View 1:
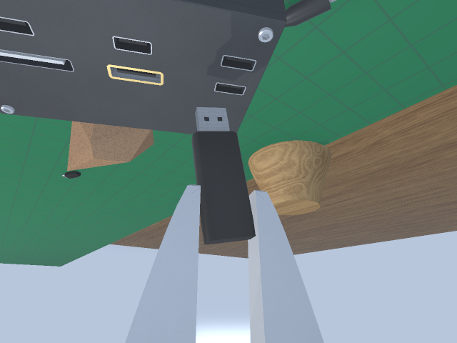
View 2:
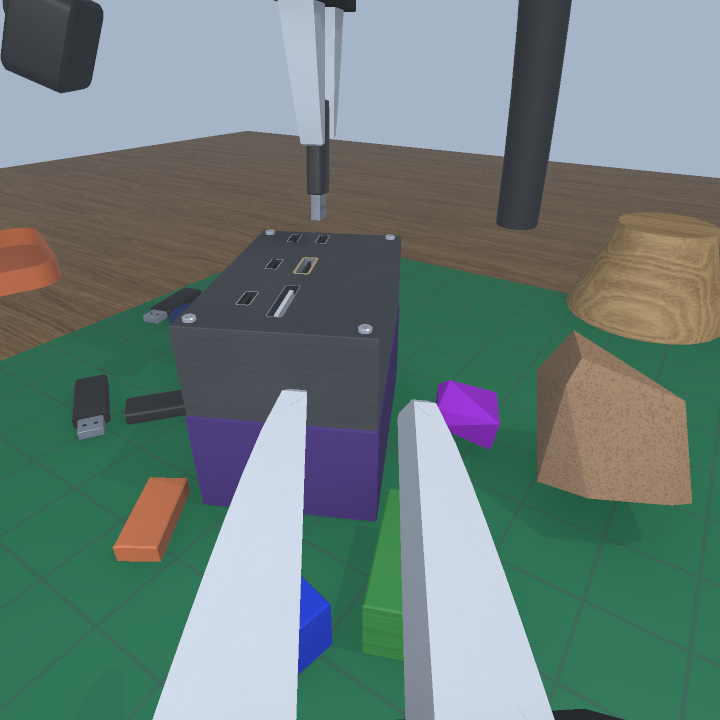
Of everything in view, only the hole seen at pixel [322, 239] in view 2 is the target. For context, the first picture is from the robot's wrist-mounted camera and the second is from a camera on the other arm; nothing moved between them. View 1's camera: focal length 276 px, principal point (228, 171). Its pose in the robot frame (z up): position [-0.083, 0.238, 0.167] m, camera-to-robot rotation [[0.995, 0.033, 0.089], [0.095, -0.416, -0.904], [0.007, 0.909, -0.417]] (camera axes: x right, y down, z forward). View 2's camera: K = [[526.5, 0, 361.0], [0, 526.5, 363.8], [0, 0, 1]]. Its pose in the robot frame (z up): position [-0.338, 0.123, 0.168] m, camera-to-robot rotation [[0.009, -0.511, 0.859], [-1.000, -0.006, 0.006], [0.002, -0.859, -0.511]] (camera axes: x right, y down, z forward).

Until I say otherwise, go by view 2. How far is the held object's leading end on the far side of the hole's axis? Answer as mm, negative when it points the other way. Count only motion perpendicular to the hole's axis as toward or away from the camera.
-8.1
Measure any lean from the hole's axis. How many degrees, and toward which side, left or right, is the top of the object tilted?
2.0 degrees, right
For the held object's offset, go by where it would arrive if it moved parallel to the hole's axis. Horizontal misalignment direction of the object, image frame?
left
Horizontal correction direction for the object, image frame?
right
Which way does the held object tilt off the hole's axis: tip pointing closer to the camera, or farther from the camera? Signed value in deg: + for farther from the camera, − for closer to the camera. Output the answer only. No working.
-8.3
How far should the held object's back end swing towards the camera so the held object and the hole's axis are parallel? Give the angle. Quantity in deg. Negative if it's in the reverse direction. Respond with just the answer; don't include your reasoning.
+8.3
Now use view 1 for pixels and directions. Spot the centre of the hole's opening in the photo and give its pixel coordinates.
(230, 89)
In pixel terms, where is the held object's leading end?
(210, 110)
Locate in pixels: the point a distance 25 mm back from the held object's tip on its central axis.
(218, 166)
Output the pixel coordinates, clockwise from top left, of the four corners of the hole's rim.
(216, 83), (245, 87), (242, 94), (214, 90)
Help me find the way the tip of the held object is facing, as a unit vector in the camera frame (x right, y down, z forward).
[-0.15, -0.91, 0.38]
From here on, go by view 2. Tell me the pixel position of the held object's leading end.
(318, 219)
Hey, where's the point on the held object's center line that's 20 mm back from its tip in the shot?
(318, 175)
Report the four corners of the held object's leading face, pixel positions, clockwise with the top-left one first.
(310, 220), (316, 217), (325, 218), (320, 220)
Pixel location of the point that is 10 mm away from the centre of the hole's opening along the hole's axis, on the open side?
(321, 219)
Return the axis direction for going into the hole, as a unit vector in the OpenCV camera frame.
[0.00, 0.86, 0.51]
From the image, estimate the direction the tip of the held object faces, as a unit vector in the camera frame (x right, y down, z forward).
[-0.03, 0.92, 0.38]
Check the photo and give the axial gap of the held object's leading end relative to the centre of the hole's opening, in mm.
12.5
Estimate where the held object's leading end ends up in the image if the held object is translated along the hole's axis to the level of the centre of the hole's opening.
(319, 244)
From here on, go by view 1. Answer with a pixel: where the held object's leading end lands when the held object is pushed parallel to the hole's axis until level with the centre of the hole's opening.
(211, 86)
